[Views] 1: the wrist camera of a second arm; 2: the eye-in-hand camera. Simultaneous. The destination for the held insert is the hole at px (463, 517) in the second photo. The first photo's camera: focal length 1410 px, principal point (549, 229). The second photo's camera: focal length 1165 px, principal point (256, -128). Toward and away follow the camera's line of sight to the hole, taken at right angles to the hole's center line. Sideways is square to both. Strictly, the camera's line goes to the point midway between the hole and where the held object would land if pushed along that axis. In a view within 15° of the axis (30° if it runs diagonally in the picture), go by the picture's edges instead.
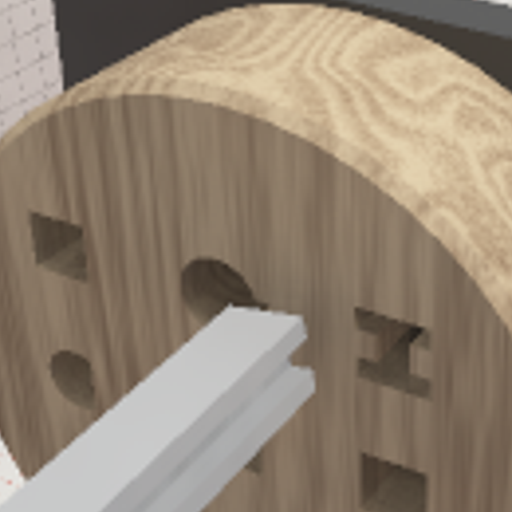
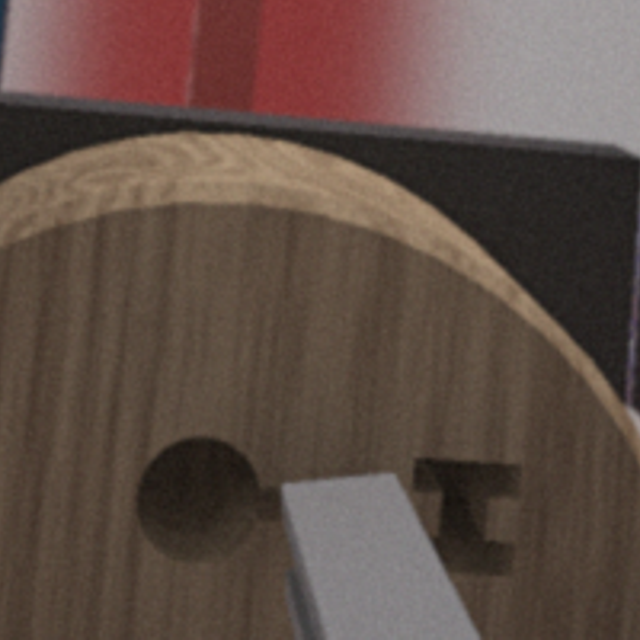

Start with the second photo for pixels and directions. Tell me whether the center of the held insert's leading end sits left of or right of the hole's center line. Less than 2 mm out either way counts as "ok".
left

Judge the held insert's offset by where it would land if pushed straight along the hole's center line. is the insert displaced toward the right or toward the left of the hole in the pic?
toward the left

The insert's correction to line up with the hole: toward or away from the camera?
Away

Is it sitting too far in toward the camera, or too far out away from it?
Too far in toward the camera

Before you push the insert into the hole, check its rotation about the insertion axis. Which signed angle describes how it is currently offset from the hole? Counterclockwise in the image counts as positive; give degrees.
+8°

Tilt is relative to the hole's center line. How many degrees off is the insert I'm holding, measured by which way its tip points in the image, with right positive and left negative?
-2°
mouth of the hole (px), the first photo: (393, 354)
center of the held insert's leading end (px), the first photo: (272, 347)
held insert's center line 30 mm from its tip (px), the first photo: (137, 477)
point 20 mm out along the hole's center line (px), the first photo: (314, 436)
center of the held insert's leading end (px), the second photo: (340, 537)
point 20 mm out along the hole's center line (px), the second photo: (519, 626)
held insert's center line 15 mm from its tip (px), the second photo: (372, 623)
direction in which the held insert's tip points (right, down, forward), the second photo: [-0.11, 0.06, 0.99]
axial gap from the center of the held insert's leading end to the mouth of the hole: 7.3 mm
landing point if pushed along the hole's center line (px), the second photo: (330, 502)
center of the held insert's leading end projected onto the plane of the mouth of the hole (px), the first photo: (302, 321)
